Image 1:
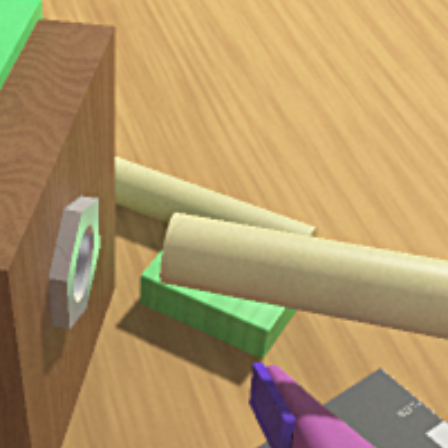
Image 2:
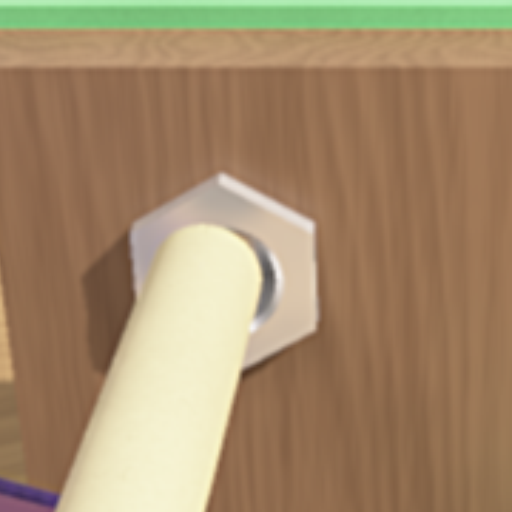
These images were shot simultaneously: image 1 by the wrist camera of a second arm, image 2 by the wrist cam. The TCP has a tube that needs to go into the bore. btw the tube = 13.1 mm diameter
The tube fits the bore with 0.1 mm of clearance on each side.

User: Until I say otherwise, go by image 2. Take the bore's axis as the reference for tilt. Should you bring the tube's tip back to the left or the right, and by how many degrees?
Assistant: The left, 2°
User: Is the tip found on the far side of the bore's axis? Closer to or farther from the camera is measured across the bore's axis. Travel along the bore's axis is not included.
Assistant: no
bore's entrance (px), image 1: (84, 263)
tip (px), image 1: (168, 248)
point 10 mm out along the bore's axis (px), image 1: (134, 271)
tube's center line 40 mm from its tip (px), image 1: (393, 290)
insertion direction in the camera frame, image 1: [-0.96, -0.18, 0.23]
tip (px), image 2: (206, 277)
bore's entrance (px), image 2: (224, 282)
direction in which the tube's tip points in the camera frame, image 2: [0.04, -0.57, 0.82]
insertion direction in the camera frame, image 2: [0.00, -0.56, 0.83]
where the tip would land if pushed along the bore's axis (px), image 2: (217, 223)
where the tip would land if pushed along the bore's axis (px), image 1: (82, 234)
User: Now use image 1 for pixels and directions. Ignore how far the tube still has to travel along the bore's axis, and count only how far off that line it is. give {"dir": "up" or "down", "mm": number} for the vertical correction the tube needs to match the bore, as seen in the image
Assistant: {"dir": "down", "mm": 5.3}
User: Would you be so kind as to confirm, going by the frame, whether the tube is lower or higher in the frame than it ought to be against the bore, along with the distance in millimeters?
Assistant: Higher, 5.3 mm
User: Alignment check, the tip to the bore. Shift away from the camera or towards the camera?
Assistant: away
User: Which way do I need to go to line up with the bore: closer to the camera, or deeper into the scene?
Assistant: Deeper into the scene.
